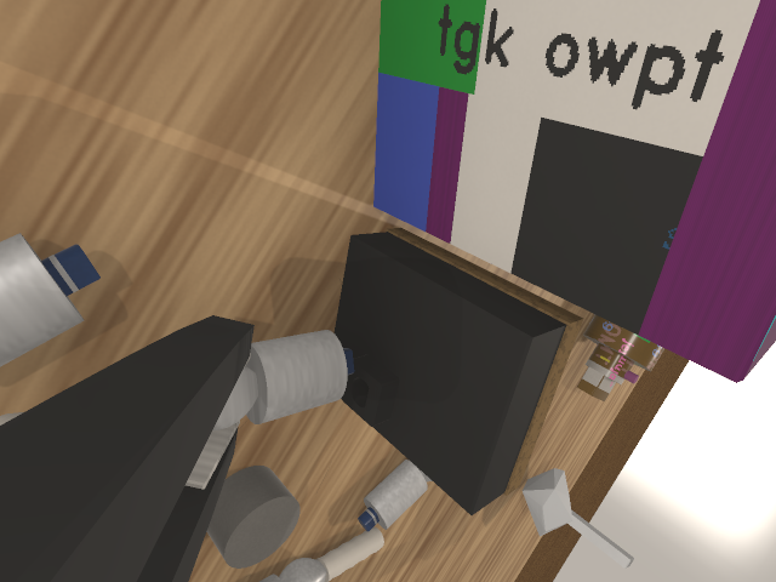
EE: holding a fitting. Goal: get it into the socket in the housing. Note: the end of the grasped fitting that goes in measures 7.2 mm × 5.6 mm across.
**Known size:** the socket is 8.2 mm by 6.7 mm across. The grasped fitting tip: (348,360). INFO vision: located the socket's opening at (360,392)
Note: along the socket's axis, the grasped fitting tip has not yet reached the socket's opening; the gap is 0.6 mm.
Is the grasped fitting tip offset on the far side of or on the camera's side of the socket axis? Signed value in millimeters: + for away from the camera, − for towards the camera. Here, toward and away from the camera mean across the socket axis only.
0
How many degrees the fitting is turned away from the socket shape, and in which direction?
28° counterclockwise
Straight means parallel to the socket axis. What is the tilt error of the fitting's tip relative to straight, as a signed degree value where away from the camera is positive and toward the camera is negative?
+2°
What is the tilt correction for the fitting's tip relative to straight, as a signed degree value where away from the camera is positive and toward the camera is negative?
-2°
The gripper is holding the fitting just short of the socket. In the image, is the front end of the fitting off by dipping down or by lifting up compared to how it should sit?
down
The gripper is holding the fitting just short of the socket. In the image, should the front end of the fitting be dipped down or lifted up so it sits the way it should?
up
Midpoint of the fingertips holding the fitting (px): (226,384)
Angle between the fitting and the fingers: 44 degrees
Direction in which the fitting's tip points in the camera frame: [0.71, -0.09, 0.70]
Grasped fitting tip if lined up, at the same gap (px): (359,393)
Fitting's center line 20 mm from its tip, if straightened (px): (284,380)
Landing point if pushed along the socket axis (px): (350,360)
